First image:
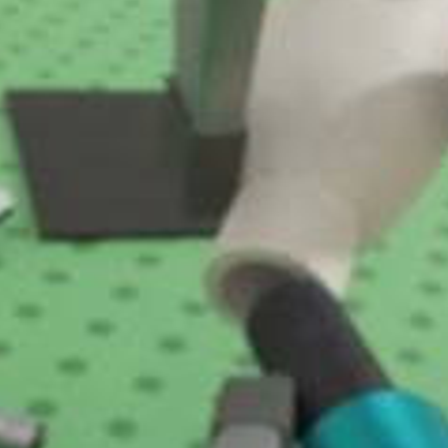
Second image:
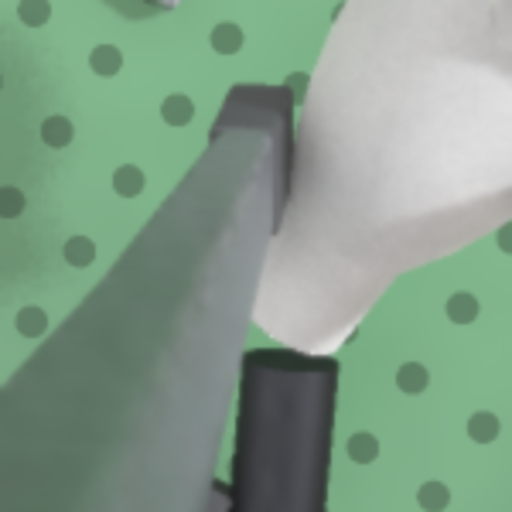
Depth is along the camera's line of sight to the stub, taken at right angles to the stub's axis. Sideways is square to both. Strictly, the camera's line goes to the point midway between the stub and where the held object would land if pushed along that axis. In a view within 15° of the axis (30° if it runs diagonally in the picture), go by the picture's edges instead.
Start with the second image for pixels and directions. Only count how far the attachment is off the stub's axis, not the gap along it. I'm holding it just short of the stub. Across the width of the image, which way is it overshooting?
To the left.

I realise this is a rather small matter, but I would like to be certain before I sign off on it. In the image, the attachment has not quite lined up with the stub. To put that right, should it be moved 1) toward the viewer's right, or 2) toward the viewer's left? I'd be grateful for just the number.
1

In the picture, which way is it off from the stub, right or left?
left

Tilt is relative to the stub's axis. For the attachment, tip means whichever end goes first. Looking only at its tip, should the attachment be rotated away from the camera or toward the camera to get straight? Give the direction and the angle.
Toward the camera, 22°

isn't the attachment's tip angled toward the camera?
no

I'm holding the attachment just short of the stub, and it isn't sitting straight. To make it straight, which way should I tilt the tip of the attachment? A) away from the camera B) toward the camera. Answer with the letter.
B

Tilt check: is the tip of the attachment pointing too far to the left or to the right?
left

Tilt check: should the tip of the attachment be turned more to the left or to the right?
right
